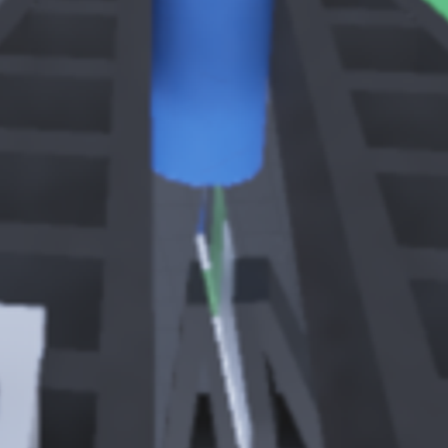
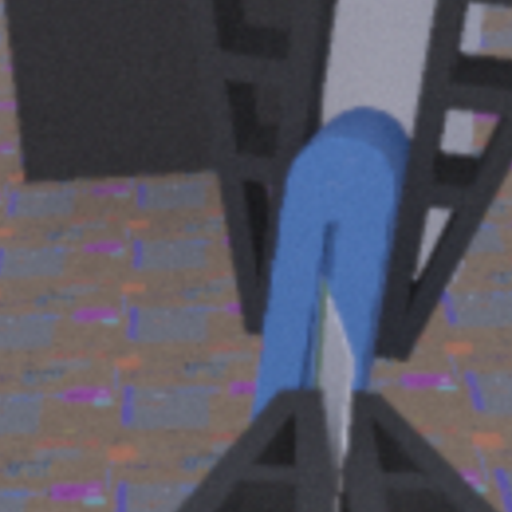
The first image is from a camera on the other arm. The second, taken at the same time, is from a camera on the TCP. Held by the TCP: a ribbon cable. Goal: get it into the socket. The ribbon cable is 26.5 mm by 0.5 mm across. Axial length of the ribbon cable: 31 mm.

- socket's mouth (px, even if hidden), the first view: (193, 90)
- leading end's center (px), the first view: (205, 184)
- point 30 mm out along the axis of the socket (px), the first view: (181, 314)
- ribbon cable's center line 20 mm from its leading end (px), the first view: (234, 333)
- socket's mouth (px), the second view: (313, 337)
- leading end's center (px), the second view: (311, 393)
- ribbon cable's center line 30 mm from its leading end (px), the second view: (338, 499)
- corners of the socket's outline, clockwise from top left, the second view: (327, 222), (338, 224), (300, 444), (290, 442)
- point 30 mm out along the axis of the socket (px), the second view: (264, 433)
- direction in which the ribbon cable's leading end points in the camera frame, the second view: [0.10, -0.37, 0.92]
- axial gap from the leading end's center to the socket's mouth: 13.0 mm
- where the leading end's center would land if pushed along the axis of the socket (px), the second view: (329, 354)
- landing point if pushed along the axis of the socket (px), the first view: (211, 85)
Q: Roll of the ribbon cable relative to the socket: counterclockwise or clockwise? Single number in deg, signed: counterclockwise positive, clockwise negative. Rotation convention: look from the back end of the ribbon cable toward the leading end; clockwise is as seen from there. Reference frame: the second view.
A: 5
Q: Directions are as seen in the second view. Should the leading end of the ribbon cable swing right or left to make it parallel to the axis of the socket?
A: right
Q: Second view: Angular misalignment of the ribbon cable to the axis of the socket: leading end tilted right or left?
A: left
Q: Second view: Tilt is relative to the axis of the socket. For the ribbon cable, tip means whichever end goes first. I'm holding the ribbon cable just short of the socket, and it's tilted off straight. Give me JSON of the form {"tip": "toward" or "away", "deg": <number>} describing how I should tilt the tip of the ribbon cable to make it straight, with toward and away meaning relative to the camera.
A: {"tip": "toward", "deg": 7}
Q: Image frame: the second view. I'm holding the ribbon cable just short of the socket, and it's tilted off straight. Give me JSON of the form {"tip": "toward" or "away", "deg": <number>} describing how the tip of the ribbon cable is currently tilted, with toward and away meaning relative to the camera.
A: {"tip": "away", "deg": 7}
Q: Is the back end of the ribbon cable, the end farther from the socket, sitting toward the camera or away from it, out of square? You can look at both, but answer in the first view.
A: Toward the camera
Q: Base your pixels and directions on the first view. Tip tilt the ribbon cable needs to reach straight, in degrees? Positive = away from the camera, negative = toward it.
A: -3°
